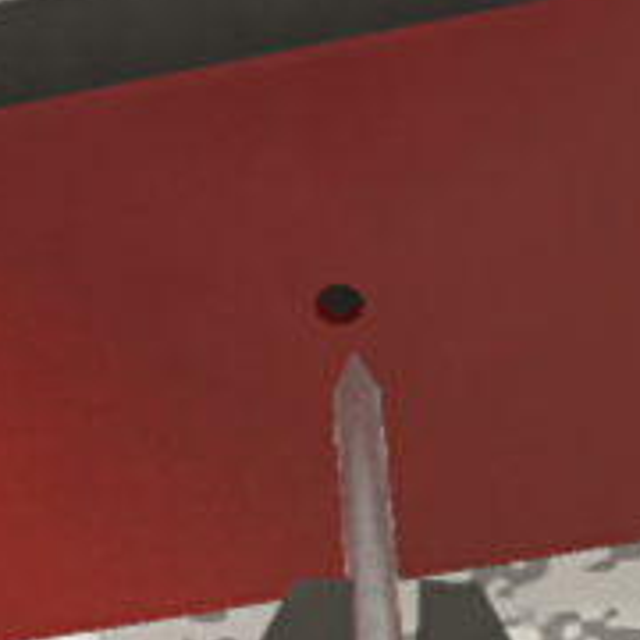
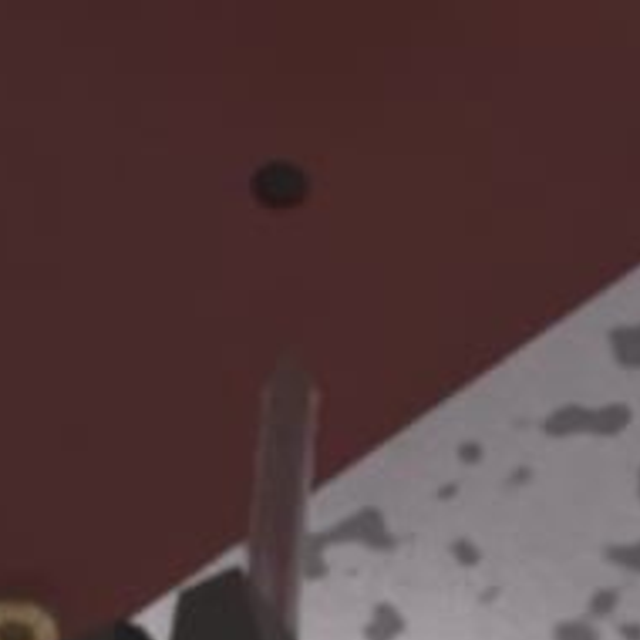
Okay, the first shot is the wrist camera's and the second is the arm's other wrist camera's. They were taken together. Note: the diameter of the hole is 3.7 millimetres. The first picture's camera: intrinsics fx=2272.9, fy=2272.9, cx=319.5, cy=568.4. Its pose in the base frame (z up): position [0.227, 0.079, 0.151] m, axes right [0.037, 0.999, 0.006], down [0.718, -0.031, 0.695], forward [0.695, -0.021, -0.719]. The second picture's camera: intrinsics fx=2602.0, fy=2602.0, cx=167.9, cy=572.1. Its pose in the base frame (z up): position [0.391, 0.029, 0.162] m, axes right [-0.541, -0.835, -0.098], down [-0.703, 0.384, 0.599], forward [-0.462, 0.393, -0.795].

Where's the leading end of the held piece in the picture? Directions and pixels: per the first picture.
(353, 355)

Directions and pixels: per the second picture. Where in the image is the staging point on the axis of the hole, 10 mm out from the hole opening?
(277, 275)

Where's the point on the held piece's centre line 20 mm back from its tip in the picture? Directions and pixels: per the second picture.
(275, 567)

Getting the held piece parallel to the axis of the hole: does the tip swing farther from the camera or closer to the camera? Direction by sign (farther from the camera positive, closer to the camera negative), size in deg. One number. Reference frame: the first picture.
0

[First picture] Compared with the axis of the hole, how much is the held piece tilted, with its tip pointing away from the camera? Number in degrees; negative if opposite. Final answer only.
0

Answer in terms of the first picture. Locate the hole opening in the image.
(339, 304)

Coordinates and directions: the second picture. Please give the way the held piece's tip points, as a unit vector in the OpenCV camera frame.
[0.09, -0.66, 0.75]

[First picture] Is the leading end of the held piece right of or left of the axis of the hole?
right

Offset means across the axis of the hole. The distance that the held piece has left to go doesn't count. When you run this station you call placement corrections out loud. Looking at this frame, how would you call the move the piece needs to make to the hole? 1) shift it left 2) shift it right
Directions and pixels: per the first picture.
1

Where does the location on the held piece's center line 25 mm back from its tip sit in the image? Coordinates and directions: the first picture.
(373, 592)

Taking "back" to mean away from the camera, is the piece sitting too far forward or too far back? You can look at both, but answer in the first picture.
too far forward

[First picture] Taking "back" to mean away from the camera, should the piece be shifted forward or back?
back

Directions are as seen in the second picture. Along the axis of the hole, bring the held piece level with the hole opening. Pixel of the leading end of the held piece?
(295, 237)

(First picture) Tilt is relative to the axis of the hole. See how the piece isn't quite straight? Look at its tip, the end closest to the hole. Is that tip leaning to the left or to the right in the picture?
Left

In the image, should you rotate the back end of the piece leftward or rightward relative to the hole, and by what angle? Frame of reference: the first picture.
Leftward, 3°

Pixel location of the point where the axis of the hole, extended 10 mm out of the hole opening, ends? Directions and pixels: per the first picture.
(338, 383)

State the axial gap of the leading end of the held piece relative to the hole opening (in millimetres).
12.2 mm

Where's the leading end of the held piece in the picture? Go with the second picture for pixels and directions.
(294, 348)

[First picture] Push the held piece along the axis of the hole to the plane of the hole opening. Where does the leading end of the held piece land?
(353, 260)

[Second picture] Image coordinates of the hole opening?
(279, 186)
